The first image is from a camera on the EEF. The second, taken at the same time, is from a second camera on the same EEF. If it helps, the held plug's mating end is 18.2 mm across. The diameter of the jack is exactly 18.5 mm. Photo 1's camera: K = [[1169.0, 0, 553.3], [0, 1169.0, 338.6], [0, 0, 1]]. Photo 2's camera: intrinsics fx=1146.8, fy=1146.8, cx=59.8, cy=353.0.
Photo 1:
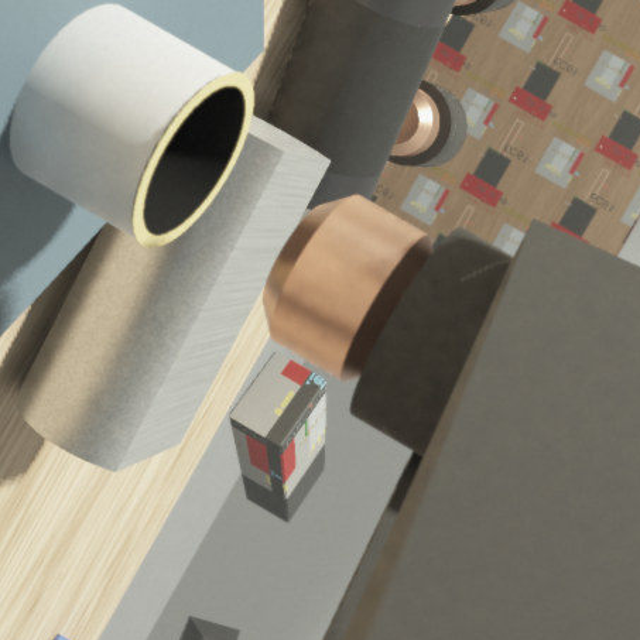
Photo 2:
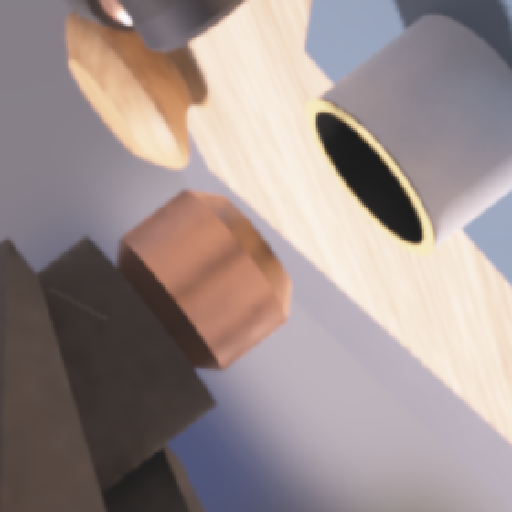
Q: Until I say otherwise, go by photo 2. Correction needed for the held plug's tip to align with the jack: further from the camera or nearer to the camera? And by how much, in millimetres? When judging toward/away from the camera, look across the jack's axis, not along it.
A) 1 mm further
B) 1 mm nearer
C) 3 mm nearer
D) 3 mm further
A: D
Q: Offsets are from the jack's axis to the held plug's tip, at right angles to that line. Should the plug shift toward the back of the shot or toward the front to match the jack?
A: Toward the back
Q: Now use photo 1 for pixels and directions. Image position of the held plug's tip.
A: (296,256)
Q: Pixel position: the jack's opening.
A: (196,161)
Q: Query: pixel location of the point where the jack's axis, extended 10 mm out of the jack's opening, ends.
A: (275,207)
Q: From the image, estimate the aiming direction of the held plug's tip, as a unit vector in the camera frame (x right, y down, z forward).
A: [-0.86, -0.50, 0.04]
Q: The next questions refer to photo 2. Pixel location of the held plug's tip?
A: (253,241)
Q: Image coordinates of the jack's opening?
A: (368,178)
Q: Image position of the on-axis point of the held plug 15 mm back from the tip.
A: (143,326)
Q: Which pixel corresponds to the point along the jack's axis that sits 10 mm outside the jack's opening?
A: (295,234)
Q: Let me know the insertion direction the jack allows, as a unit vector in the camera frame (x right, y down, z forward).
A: [0.79, -0.61, -0.02]
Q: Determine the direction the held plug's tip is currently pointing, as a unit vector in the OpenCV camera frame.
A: [0.79, -0.61, -0.02]
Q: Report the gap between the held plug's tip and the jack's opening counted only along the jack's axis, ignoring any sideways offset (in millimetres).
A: 15
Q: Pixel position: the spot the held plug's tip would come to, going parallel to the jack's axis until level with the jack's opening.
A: (361,158)
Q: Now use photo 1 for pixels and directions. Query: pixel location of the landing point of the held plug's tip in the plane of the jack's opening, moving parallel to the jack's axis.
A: (180,188)
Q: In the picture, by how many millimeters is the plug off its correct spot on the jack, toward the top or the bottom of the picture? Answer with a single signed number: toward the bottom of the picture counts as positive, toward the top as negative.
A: +3 mm
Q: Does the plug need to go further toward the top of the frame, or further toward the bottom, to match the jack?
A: Further toward the top
